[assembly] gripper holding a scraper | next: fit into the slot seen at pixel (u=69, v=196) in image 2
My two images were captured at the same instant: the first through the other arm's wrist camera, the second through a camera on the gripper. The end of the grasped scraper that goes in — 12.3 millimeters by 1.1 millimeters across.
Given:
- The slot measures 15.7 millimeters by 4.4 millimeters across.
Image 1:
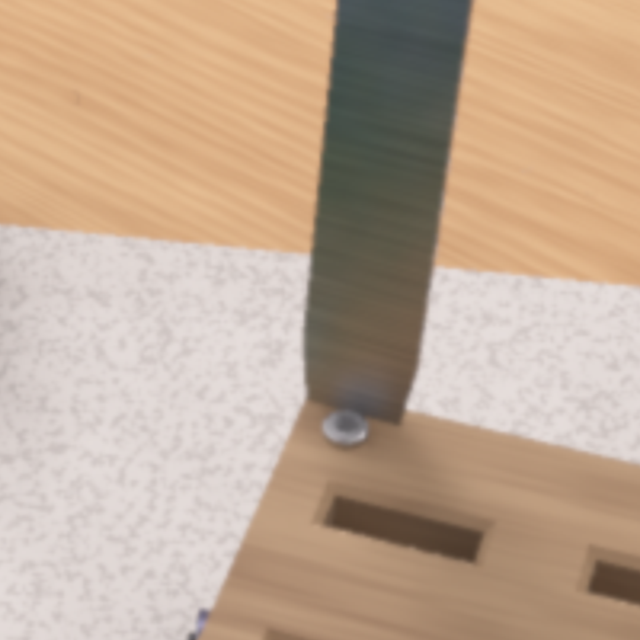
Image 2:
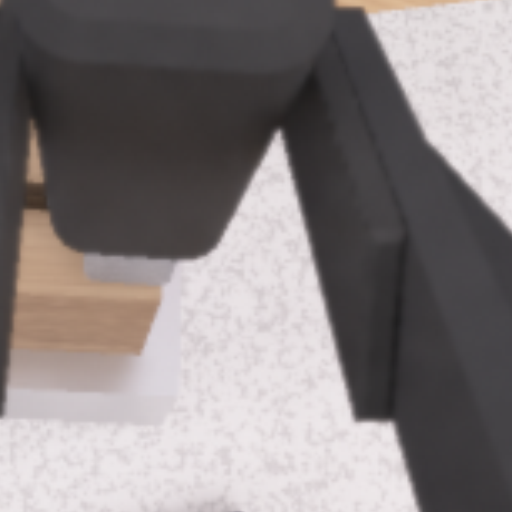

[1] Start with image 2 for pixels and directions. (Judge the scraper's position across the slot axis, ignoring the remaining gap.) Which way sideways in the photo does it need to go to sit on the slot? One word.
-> left
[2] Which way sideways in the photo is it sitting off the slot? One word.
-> right
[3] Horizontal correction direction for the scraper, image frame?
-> left
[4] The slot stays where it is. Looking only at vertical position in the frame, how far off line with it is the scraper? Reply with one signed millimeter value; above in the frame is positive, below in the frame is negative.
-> -13.3 mm
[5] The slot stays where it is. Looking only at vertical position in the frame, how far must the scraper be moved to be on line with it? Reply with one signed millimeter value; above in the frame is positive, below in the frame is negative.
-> +13.3 mm
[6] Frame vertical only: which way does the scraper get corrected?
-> Toward the top
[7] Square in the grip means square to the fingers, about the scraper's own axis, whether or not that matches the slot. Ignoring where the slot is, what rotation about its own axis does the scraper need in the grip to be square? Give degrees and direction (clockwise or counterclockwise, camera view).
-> 3.6° counterclockwise
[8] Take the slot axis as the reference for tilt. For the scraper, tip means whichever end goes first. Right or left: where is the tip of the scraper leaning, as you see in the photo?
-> right
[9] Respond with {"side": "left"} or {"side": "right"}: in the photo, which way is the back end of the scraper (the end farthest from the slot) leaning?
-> {"side": "left"}
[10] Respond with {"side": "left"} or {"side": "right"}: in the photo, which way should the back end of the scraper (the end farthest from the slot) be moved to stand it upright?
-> {"side": "right"}
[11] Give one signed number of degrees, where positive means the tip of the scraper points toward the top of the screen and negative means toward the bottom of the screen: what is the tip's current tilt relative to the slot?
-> 5.0
